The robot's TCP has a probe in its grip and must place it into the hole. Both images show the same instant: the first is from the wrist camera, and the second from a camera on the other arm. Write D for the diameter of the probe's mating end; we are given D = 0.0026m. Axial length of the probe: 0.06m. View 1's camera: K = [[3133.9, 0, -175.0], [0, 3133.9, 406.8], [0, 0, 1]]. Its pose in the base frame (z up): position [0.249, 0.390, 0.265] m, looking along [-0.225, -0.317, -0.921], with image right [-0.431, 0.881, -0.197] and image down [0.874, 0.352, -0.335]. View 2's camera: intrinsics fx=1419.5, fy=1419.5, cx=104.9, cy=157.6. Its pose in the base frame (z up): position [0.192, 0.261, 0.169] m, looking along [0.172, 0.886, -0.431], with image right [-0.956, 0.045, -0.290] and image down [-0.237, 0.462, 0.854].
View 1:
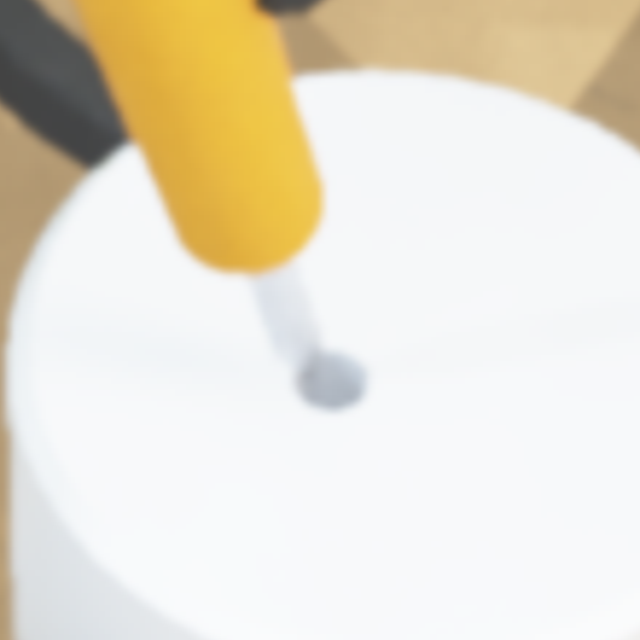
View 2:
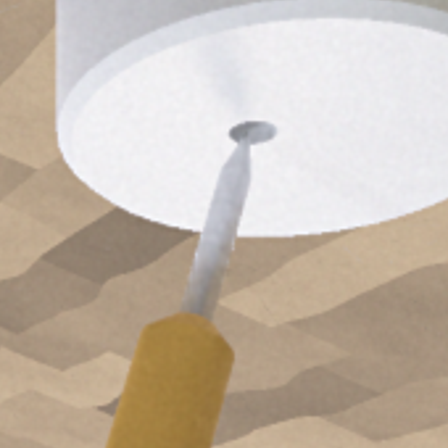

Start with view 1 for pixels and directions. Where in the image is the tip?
[310, 374]
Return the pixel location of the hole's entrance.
[330, 380]
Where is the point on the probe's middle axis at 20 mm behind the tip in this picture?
[245, 198]
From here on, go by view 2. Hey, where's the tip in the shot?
[247, 134]
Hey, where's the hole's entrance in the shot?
[253, 132]
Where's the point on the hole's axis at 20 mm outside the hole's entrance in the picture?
[270, 368]
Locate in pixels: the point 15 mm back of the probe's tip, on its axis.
[201, 295]
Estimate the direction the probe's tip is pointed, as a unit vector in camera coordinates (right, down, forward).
[0.28, -0.81, 0.52]
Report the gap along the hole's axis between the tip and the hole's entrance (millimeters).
0.7 mm
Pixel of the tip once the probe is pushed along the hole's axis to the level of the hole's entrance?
[246, 127]
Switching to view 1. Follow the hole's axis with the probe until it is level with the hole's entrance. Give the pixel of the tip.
[309, 381]
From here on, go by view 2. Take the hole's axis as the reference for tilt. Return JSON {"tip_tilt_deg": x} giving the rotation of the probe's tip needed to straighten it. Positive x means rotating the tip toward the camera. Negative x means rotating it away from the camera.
{"tip_tilt_deg": 7}
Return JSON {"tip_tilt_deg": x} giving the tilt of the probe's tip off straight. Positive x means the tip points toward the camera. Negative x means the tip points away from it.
{"tip_tilt_deg": -7}
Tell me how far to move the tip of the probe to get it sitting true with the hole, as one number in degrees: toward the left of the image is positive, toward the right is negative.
16°
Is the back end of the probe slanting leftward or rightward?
It slants leftward.
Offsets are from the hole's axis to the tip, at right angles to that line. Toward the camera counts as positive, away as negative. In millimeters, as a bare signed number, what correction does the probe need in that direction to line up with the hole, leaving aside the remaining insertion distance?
-1.0
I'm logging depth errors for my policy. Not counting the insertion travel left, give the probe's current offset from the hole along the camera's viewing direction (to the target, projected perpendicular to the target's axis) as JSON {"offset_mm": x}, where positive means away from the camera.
{"offset_mm": -1.0}
